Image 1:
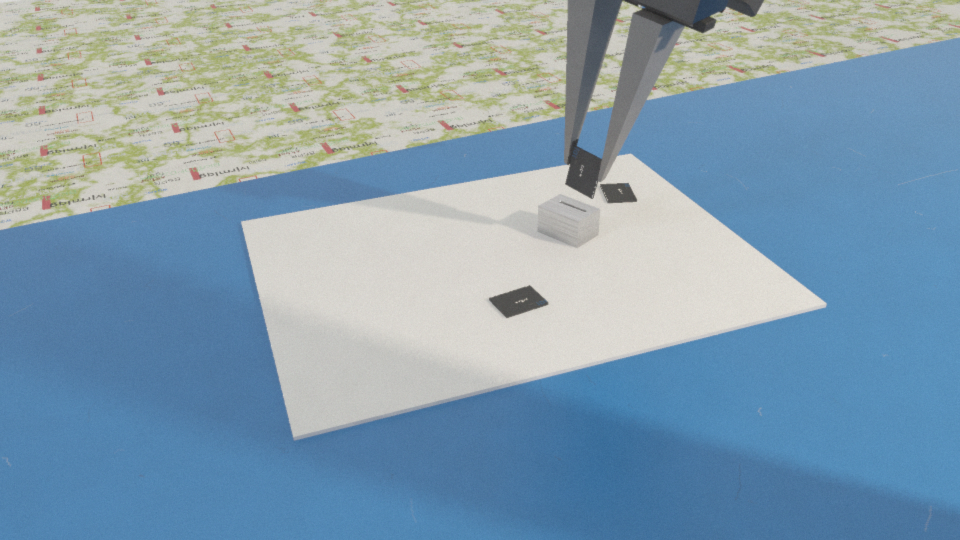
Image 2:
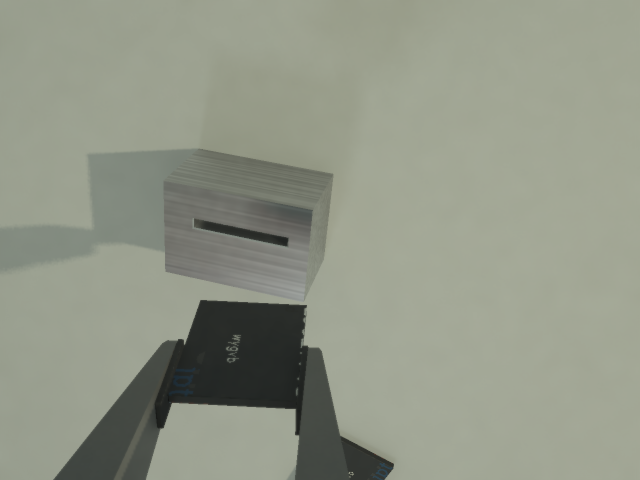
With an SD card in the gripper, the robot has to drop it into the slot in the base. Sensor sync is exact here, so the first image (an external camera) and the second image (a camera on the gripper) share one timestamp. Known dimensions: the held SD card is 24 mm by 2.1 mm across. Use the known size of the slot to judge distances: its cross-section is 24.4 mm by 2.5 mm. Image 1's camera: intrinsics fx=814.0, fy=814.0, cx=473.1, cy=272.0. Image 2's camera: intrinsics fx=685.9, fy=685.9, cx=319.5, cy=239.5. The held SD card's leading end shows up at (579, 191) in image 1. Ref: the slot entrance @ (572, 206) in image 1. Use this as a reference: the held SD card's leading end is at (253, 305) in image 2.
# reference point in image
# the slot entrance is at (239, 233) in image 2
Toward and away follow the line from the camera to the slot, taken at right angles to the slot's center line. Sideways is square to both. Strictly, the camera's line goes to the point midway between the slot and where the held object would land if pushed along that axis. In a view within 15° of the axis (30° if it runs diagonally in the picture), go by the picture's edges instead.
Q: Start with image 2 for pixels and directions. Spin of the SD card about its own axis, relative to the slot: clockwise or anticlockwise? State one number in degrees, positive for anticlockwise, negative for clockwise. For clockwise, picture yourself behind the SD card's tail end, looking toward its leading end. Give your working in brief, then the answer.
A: Across its leading end, its midline runs from (200, 303) to (306, 308)
Matched to the slot, that would run from (200, 300) to (306, 311)
So it's rolled about 4° anticlockwise
Answer: +4
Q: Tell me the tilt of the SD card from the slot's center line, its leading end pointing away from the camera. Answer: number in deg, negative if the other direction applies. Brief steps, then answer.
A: Leading end at (253, 305)
30 mm back along its center line: (233, 395)
If it were straight, that would be at (202, 392)
The difference has a component of 12.3 px nearer to the camera
At about 3.81 px/mm, that's 12.3 / 3.81 = 3.2 mm
Its tail end leans asin(3.2 / 30) = 6° that way, so its leading end points further from the camera
Answer: +6
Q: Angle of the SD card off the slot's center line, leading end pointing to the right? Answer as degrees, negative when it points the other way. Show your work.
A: Leading end at (253, 305)
30 mm back along its center line: (233, 395)
If it were straight, that would be at (202, 392)
The difference has a component of 26.7 px to the right
At about 5.31 px/mm, that's 26.7 / 5.31 = 5.0 mm
Its tail end leans asin(5.0 / 30) = 10° that way, so its leading end points to the left
Answer: -10
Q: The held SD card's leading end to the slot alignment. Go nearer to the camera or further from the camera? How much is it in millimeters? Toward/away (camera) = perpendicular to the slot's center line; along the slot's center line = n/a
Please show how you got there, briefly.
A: Image 2: leading end at (253, 305), slot at (239, 233)
Image 1: leading end at (579, 191), slot at (572, 206)
Let g be the gap along the axis, d the offset away from image 2's camera, and s the offset to the right in image 2
s ≈ 12.1 mm
In image 2 it looks 11.4 mm out along the axis: 0.57 g + 0.82 d - 0.05 s = 11.4
In image 1 it looks 10.9 mm out along the axis: 0.89 g - 0.22 d - 0.4 s = 10.9
Solving: g = 18.2 mm, d = 2.0 mm
Answer: 2.0 mm nearer
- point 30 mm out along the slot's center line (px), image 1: (574, 169)
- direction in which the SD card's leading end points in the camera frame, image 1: [-0.14, 0.77, 0.62]
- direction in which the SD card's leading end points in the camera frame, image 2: [0.04, -0.47, 0.88]
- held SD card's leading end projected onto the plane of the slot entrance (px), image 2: (277, 265)
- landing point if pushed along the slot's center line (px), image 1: (577, 213)
